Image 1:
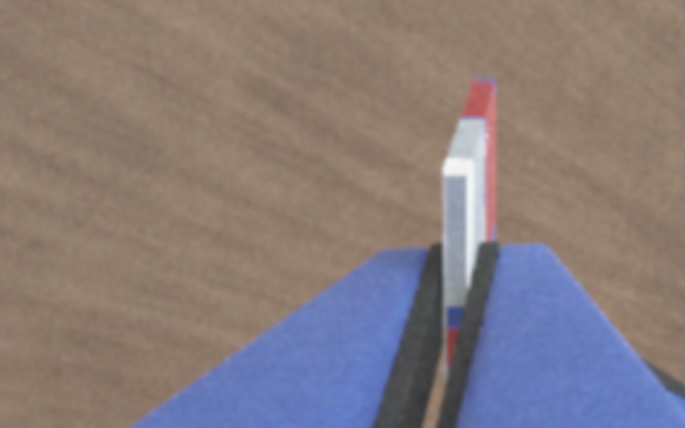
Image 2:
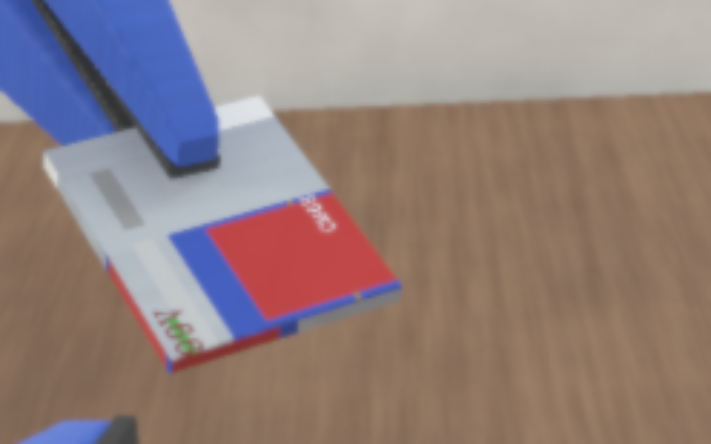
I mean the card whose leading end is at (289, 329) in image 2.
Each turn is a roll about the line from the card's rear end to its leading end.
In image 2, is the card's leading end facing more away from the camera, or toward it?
Toward
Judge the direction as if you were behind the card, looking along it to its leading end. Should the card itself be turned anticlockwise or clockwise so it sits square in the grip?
Anticlockwise
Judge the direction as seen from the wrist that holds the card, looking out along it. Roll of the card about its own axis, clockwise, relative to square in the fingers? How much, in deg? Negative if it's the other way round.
+3
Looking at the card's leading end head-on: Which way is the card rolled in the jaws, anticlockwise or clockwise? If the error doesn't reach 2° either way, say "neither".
Anticlockwise
